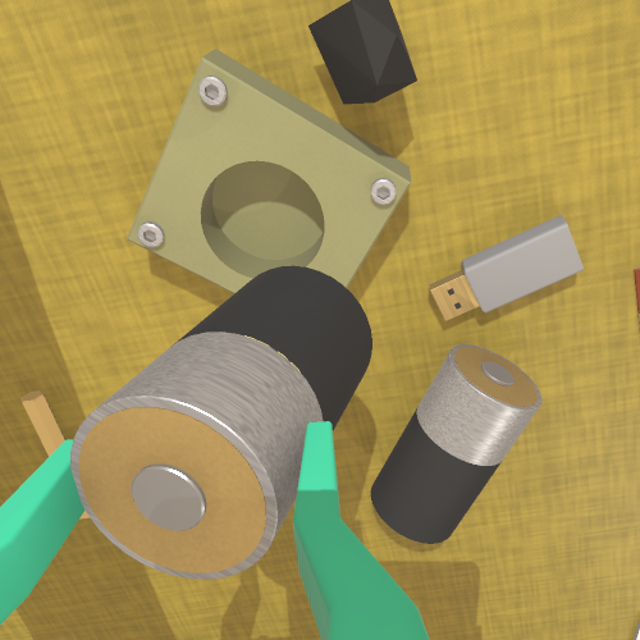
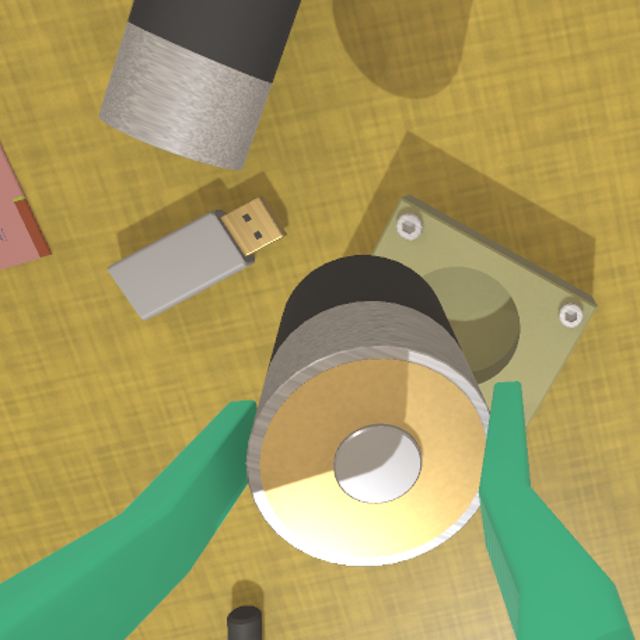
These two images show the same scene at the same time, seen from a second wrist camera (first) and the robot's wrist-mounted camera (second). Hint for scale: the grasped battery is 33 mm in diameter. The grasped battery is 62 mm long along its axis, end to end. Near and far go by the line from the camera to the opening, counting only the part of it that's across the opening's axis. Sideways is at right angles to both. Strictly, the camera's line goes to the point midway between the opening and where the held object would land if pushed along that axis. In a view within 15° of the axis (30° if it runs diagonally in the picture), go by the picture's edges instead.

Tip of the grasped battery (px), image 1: (301, 336)
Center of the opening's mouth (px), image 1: (262, 223)
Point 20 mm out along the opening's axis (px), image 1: (251, 250)
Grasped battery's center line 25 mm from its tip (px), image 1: (260, 386)
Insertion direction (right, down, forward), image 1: [-0.02, -0.53, 0.85]
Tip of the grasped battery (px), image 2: (365, 332)
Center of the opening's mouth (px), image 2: (458, 328)
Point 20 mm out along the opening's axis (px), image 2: (451, 345)
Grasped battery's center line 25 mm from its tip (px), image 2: (369, 372)
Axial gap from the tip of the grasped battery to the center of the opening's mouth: 47.3 mm
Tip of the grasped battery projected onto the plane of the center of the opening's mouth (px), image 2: (401, 294)
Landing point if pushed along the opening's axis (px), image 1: (318, 256)
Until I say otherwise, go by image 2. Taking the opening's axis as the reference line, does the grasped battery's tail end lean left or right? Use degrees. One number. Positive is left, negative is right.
-12
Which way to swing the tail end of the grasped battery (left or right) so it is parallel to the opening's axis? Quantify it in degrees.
12° left
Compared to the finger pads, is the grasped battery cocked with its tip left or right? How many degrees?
15° left
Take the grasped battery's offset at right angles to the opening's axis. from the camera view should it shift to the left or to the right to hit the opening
to the right
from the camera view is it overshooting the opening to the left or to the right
to the left
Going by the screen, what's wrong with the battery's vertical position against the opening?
It's high
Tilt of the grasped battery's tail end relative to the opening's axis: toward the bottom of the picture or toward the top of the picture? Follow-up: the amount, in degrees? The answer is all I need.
5° down
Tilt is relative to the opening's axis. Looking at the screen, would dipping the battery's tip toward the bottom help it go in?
Yes
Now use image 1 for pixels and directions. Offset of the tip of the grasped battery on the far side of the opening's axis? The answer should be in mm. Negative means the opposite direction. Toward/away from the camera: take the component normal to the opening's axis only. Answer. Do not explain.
4.0
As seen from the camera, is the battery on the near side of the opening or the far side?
far
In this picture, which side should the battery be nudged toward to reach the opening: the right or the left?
It should be nudged toward the left.
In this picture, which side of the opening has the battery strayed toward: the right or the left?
It has strayed toward the right.
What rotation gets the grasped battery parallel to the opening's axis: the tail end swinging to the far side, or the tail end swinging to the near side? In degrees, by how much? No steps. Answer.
0°
